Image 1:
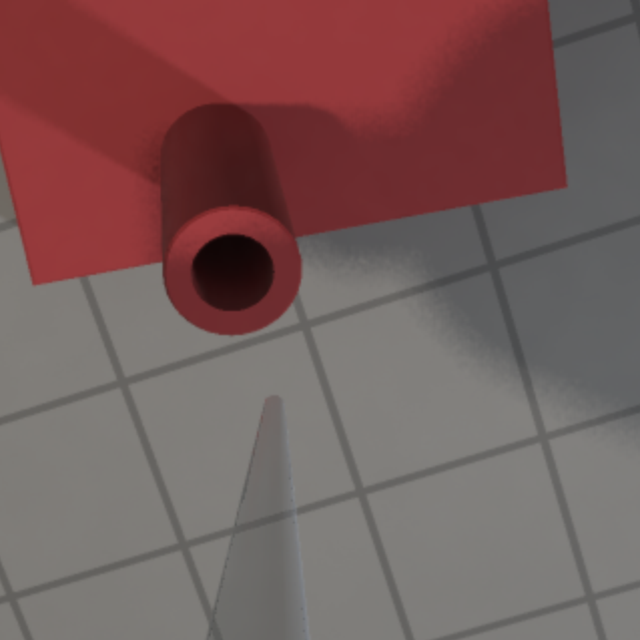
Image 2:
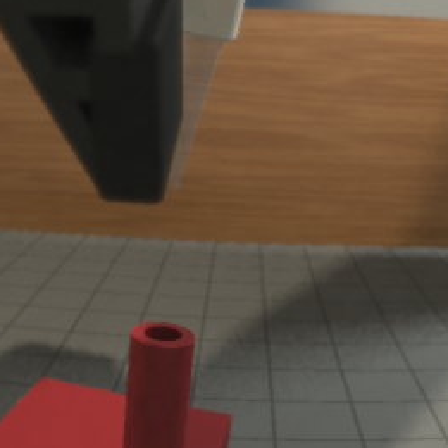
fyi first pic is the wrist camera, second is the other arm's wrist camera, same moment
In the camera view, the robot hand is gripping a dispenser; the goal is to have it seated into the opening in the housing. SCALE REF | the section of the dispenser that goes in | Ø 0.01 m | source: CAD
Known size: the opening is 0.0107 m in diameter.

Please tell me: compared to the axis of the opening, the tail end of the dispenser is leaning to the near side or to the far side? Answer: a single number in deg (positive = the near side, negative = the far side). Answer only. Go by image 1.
-7
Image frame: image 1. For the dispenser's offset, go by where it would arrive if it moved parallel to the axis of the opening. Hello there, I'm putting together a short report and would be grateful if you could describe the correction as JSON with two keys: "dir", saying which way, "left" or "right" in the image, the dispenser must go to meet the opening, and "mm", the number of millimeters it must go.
{"dir": "left", "mm": 2.3}
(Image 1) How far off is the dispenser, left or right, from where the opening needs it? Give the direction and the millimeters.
2.3 mm right
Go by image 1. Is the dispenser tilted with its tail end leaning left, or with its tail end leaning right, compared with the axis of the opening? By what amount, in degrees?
8° left
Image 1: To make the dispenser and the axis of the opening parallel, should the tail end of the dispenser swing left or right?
right
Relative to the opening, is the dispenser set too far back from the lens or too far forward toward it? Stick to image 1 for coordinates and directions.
Too far forward toward the lens, 1.5 mm.
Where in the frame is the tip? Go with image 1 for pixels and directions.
[274, 403]
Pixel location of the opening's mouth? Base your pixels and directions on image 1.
[232, 272]
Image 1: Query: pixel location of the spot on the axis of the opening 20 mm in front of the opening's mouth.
[241, 337]
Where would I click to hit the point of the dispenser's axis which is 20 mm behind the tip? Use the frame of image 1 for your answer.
[265, 533]
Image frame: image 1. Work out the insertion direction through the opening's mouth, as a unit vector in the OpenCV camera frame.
[0.01, -0.34, 0.94]
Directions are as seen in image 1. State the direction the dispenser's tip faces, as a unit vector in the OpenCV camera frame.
[0.12, -0.48, 0.87]
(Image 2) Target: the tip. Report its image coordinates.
[173, 188]
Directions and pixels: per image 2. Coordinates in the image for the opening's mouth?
[163, 333]
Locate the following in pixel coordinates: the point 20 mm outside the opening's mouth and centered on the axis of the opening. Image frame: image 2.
[169, 265]
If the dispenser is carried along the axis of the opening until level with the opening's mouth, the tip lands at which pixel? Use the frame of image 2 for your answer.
[160, 329]
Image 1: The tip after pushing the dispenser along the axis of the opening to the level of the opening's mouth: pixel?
[248, 259]
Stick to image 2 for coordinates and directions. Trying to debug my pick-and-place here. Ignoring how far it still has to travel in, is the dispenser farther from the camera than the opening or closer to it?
Farther
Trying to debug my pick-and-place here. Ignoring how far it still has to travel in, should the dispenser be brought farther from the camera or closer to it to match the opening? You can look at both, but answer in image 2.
Closer
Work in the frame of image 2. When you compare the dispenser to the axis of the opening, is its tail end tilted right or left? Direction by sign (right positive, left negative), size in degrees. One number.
+5
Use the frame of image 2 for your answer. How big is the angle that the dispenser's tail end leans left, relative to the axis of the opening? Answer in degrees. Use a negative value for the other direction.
-5
